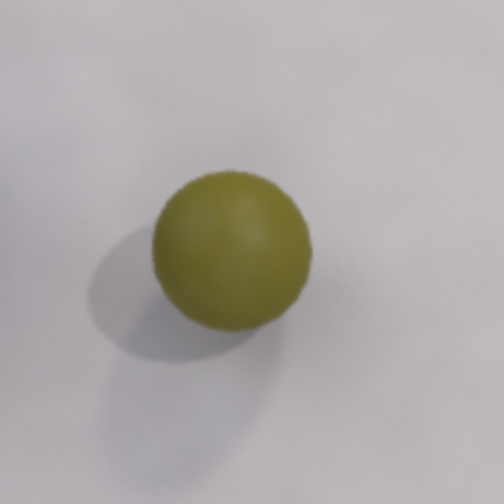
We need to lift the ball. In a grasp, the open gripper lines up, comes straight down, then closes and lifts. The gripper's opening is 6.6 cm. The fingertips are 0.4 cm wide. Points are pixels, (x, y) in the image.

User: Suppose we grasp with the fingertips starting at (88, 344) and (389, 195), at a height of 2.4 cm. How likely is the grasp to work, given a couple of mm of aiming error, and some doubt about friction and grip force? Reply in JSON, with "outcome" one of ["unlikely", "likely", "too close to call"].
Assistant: {"outcome": "too close to call"}
